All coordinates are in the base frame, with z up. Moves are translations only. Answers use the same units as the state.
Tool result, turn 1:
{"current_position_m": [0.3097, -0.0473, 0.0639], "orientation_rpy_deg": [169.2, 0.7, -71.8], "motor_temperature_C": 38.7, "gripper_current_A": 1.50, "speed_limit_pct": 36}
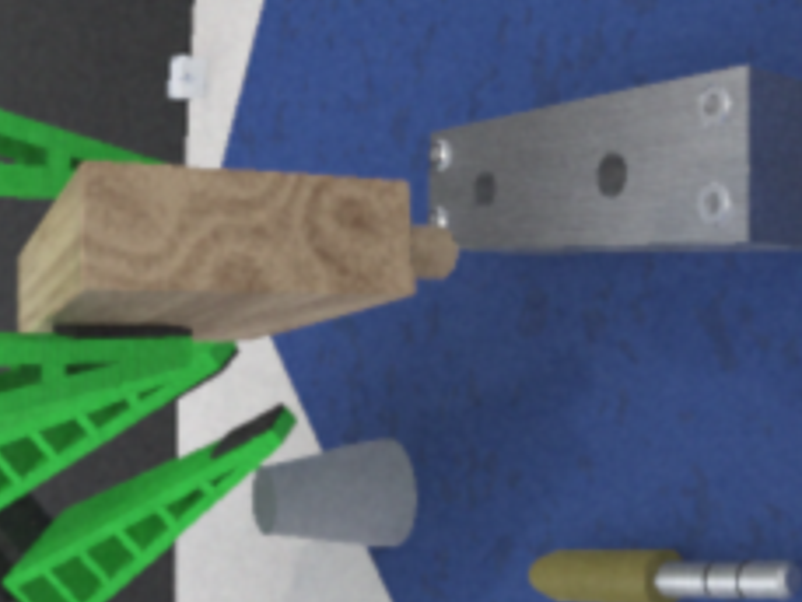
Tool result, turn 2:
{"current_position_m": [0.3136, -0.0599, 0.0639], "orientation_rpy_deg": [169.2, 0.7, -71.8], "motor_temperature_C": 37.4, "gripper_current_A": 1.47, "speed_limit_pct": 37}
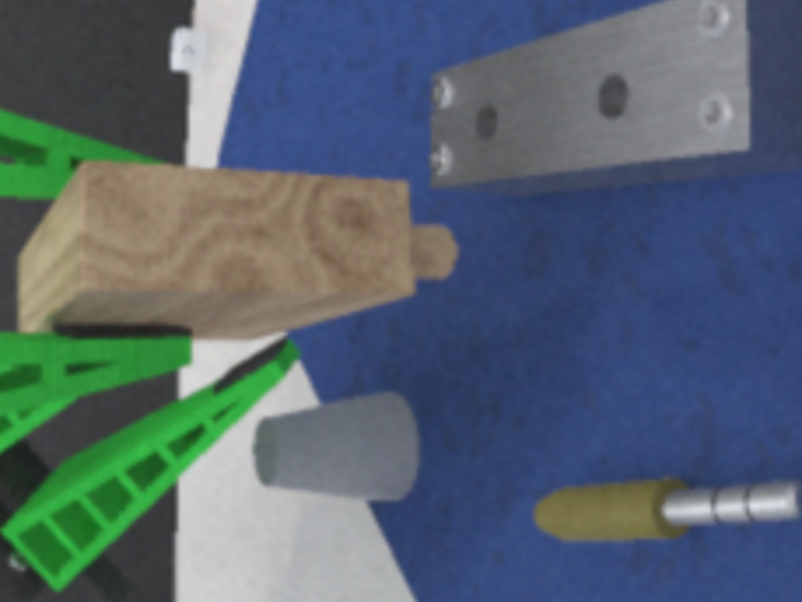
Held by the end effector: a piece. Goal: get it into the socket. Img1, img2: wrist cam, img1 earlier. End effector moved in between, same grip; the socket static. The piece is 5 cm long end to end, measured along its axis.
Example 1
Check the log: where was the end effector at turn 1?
[0.3097, -0.0473, 0.0639]
